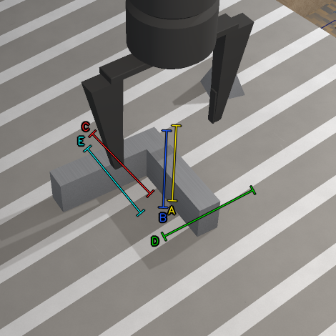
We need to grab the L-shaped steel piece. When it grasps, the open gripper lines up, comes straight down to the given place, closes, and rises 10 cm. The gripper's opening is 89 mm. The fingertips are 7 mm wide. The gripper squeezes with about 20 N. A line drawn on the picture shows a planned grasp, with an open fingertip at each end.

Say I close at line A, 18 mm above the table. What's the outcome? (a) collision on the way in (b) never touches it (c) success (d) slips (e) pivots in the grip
e
